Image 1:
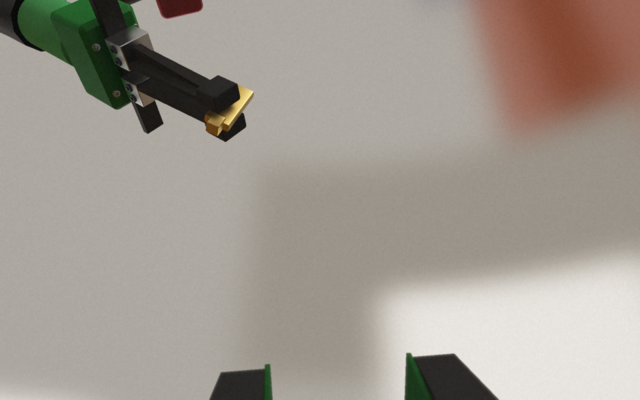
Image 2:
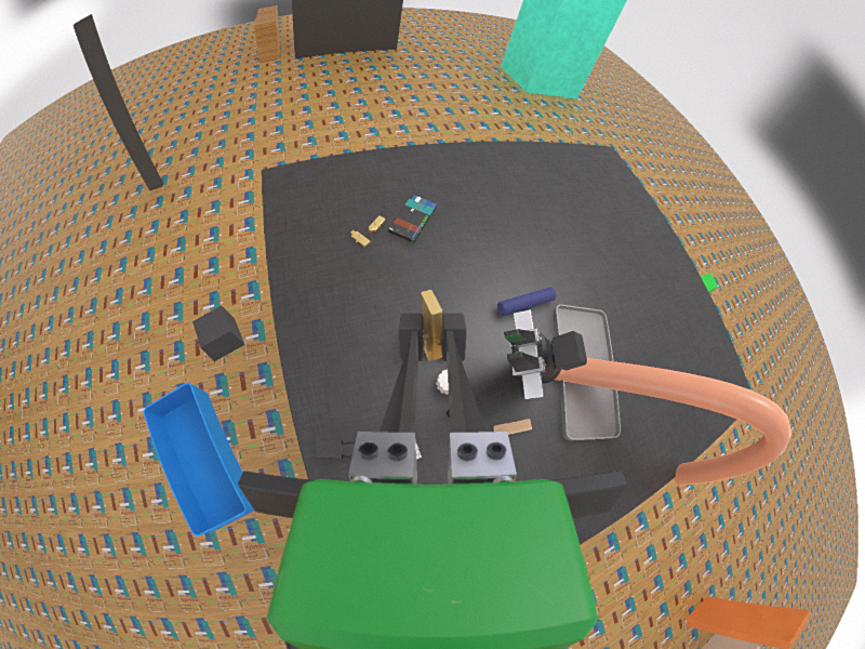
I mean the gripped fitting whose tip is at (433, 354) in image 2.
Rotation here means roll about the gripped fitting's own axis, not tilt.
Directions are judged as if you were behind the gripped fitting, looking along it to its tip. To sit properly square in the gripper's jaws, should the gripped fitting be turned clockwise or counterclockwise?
Clockwise

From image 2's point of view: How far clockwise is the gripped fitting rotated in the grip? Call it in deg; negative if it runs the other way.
-20
